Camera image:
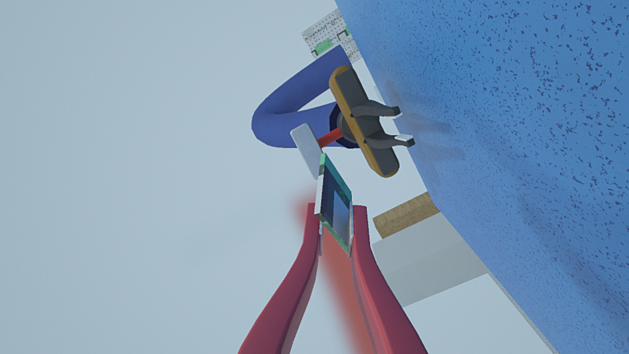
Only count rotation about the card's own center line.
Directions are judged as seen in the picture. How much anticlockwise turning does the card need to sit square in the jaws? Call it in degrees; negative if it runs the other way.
-31
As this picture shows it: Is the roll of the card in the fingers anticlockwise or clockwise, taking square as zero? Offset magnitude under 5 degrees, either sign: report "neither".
anticlockwise
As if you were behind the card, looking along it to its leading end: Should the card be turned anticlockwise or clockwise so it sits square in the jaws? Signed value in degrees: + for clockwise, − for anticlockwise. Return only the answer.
31
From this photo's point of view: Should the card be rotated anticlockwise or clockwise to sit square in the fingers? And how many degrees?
31 degrees clockwise
